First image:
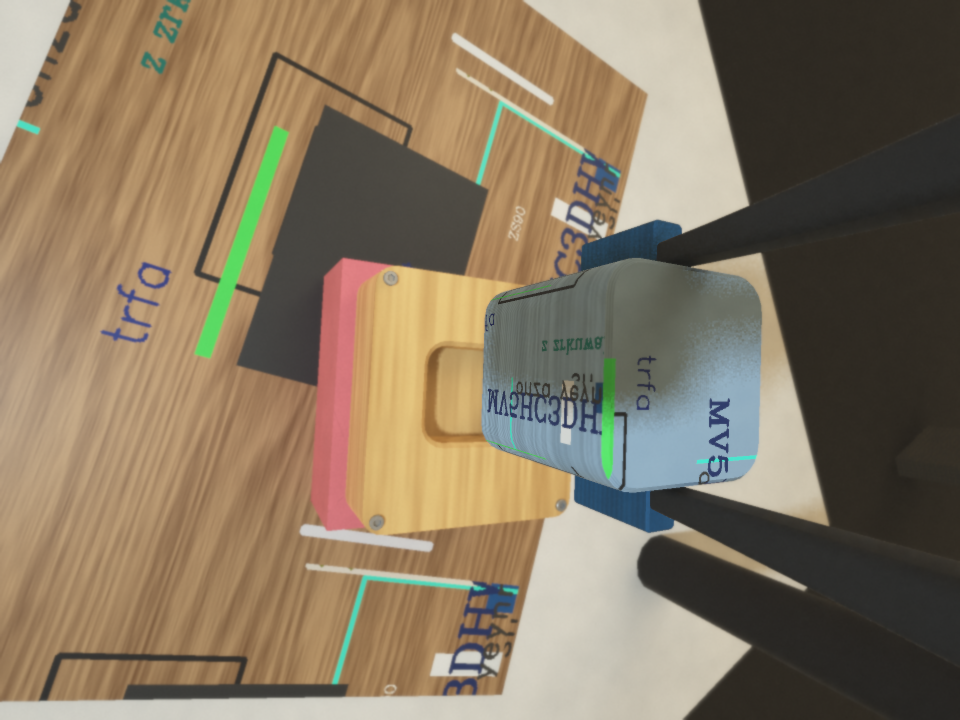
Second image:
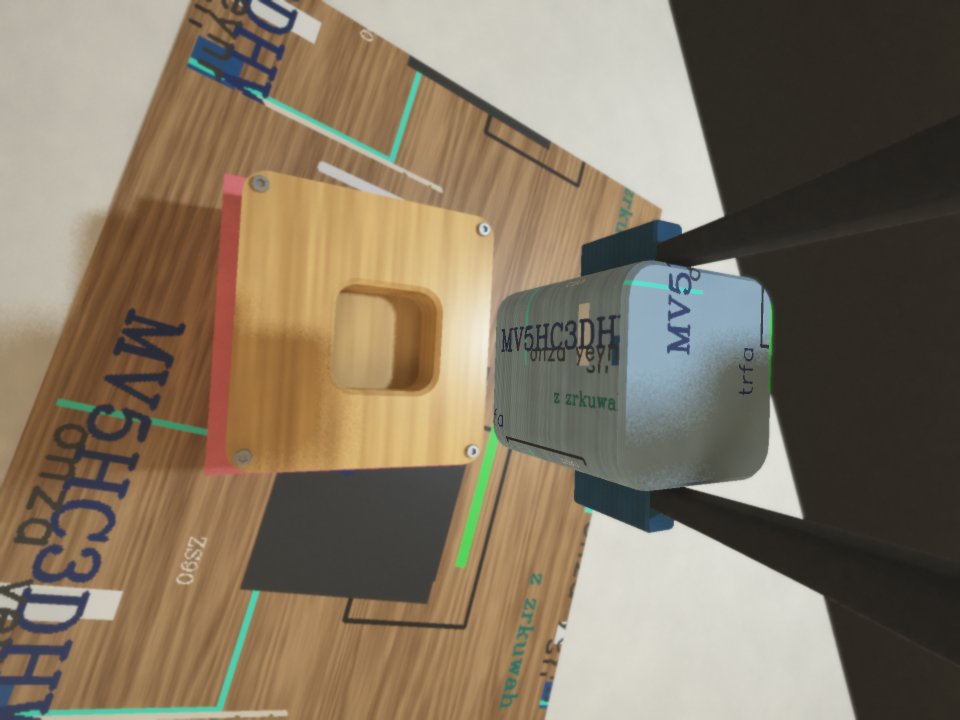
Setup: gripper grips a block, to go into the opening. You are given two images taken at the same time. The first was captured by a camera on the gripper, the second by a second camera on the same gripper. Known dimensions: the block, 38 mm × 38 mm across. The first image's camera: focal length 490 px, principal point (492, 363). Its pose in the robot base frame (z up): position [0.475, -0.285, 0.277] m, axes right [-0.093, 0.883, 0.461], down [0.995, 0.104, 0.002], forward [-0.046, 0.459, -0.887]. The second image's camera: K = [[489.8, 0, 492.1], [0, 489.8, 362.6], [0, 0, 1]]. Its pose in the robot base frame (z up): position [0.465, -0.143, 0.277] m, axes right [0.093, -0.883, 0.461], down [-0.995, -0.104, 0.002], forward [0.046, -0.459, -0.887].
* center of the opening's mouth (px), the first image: (472, 395)
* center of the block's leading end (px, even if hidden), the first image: (549, 372)
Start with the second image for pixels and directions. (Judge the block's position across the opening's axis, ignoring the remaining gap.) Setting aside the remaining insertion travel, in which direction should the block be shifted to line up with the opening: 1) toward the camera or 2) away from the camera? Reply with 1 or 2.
1
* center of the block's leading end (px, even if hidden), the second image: (559, 372)
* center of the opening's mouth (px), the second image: (388, 338)
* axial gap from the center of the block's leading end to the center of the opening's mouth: 0.0876 m
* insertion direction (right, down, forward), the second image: [-0.46, 0.00, 0.89]
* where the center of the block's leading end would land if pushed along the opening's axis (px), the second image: (435, 368)
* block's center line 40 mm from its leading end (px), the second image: (687, 376)
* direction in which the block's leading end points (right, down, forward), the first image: [-0.46, 0.00, 0.89]
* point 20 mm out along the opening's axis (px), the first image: (494, 398)
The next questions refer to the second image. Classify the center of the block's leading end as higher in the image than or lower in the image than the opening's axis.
lower
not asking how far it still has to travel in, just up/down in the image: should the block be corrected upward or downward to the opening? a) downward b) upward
b
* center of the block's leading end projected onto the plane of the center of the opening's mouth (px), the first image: (428, 368)
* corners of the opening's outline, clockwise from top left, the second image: (337, 280), (439, 293), (434, 392), (331, 389)
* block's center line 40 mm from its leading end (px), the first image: (675, 376)
